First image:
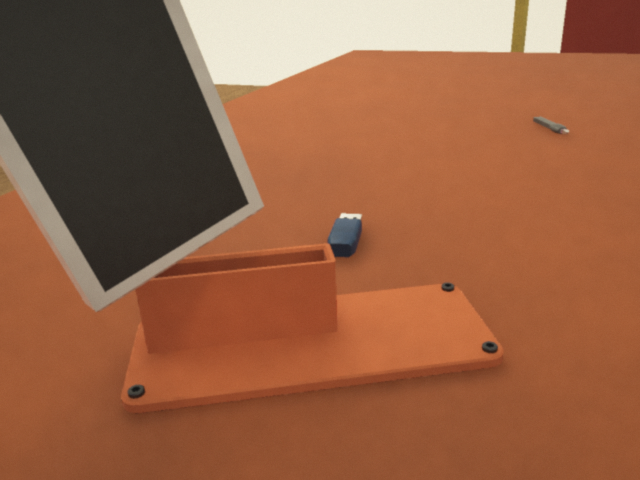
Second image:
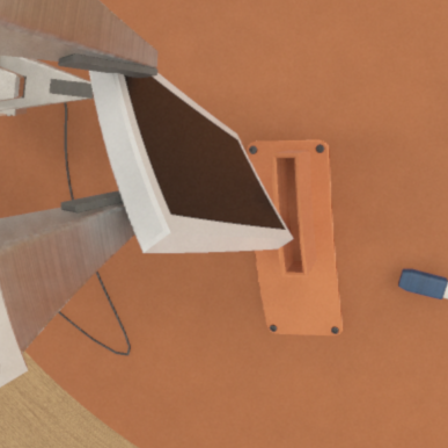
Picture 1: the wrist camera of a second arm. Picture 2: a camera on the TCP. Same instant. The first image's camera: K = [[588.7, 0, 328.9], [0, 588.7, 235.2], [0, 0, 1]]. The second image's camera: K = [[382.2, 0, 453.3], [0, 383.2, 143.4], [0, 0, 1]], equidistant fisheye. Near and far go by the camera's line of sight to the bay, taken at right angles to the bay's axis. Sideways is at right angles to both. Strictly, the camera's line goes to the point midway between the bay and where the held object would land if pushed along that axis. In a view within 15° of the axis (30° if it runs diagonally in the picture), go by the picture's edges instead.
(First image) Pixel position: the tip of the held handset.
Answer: (181, 254)
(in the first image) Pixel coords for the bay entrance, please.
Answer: (236, 261)
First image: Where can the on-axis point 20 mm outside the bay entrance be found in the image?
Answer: (231, 212)
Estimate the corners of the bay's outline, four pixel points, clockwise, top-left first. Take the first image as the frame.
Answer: (145, 264), (323, 246), (327, 259), (141, 277)
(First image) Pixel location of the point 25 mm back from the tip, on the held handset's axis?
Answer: (149, 190)
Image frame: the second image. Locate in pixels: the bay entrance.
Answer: (288, 217)
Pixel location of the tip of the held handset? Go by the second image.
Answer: (255, 190)
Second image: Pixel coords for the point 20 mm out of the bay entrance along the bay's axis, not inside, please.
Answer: (278, 225)
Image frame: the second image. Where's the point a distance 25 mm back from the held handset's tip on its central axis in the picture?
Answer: (238, 183)
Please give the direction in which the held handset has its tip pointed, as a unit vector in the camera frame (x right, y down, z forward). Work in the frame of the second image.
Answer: [-0.15, 0.24, 0.96]
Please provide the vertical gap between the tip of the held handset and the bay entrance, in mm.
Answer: 12.0 mm
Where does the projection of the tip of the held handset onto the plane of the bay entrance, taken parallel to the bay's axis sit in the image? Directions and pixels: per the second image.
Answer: (262, 186)
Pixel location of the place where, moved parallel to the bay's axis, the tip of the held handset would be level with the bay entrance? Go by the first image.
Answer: (186, 285)
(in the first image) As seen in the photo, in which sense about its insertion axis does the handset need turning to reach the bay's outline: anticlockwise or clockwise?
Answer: clockwise
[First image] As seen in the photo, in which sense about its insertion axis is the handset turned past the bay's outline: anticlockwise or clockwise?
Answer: anticlockwise
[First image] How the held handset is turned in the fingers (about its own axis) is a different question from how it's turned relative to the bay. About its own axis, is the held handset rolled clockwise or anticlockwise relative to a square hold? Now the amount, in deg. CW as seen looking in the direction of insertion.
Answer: anticlockwise, 32°
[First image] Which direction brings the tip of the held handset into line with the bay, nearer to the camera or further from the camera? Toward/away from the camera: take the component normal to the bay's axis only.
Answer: further
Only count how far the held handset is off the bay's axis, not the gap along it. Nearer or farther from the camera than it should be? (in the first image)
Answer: nearer
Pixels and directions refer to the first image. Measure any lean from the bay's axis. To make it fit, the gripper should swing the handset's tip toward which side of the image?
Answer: Left
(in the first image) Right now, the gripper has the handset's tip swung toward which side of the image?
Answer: Right
